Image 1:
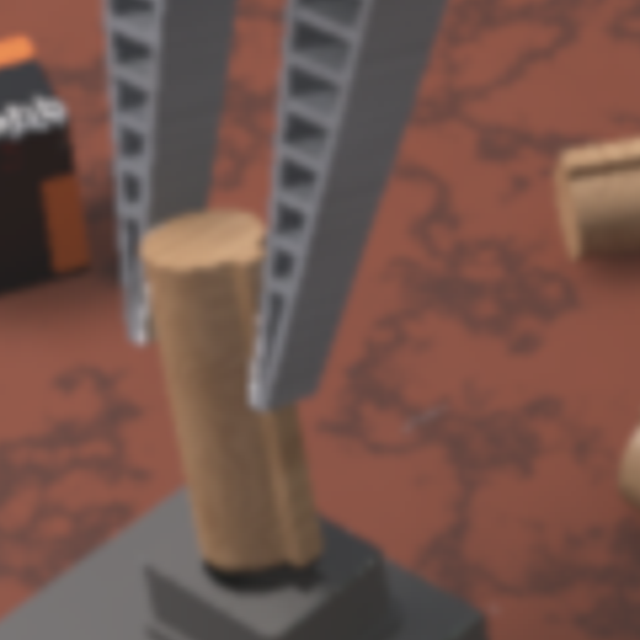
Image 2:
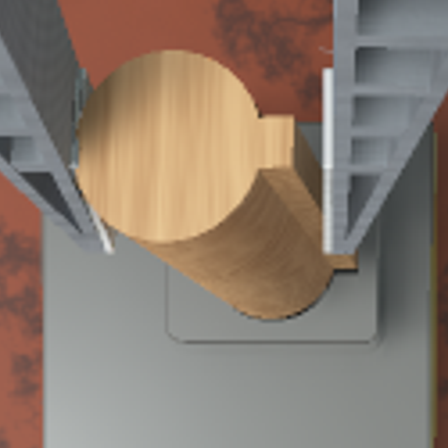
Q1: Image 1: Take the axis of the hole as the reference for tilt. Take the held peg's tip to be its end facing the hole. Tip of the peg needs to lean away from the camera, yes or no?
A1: Yes
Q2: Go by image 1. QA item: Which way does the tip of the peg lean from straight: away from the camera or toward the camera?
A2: The tip leans 10° toward the camera.
